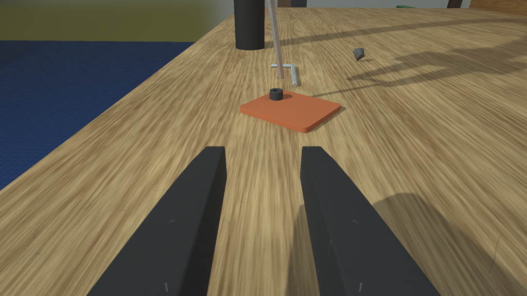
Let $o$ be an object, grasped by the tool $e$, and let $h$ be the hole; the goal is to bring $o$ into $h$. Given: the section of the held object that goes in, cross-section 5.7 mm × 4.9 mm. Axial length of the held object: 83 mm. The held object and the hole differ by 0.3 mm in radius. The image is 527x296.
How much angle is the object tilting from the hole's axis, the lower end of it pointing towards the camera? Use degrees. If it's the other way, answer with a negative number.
-12
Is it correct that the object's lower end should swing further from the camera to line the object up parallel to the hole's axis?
no
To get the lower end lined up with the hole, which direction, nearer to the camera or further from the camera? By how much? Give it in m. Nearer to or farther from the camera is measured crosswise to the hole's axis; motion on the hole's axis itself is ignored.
Unclear from this view: probably between 0.003 m nearer and 0.009 m further. A closer look or another angle would help.
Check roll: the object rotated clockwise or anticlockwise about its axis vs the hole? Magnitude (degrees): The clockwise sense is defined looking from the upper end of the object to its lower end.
Can't tell exactly from this view: probably between 24 degrees clockwise and 50 degrees anticlockwise. I'd look again from closer, or from another side.
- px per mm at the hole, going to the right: 1.1
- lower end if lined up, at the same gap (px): [276, 77]
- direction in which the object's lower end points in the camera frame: [0.17, 0.74, 0.65]
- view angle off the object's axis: 62 degrees
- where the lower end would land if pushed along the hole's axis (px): [281, 90]
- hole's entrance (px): [276, 90]
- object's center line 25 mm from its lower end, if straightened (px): [282, 49]
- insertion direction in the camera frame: [0.00, 0.87, 0.50]
